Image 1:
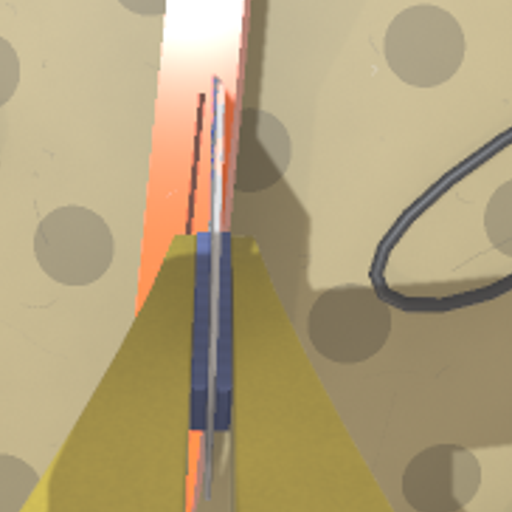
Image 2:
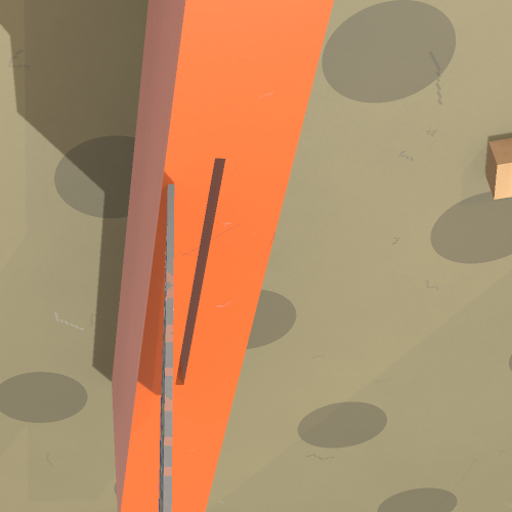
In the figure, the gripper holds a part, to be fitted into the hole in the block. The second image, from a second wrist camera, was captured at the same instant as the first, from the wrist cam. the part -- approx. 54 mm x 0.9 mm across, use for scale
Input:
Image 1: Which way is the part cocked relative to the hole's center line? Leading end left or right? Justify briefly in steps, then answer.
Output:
Leading end at (211, 200)
50 mm back along its center line: (212, 246)
If it were straight, that would be at (188, 226)
The difference has a component of 24.8 px right
At about 6.24 px/mm, that's 24.8 / 6.24 = 4.0 mm
Its tail end leans asin(4.0 / 50) = 5° that way, so its leading end points left
=> left
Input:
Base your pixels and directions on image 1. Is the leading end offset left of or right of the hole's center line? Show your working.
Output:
Leading end at (211, 200), hole at (190, 217)
Gap along the axis ≈ 1.9 mm
Pushed straight in, it lands at (212, 199)
Its miss has a component of 22.1 px right
Scale that way ≈ 4.59 px/mm
Offset = 22.1 / 4.59 = 4.8 mm
=> right
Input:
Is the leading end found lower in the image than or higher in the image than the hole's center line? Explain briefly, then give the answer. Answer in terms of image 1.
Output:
Leading end at (211, 200), hole at (190, 217)
Gap along the axis ≈ 1.9 mm
Pushed straight in, it lands at (212, 199)
Its miss has a component of 17.8 px up in the image
Scale that way ≈ 4.54 px/mm
Offset = 17.8 / 4.54 = 3.9 mm
=> higher
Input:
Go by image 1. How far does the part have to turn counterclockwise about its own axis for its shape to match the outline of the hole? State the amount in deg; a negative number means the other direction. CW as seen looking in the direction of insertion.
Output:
-4
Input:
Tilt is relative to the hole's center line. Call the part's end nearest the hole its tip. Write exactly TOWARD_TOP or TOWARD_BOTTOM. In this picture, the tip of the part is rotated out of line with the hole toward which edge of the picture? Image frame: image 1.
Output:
TOWARD_TOP
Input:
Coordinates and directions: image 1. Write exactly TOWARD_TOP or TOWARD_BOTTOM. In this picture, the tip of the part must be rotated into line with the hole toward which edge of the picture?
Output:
TOWARD_BOTTOM
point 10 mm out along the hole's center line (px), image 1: (185, 222)
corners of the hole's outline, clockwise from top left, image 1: (198, 97), (205, 97), (181, 333), (175, 333)
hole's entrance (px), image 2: (197, 285)
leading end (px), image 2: (166, 312)
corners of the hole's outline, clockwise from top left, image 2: (214, 163), (224, 163), (184, 382), (175, 382)
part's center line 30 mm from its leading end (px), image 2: (164, 484)
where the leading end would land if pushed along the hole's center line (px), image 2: (165, 303)
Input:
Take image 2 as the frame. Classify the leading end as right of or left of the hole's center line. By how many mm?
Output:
left, 5.0 mm
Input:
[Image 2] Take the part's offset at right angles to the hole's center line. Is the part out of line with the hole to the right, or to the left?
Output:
left
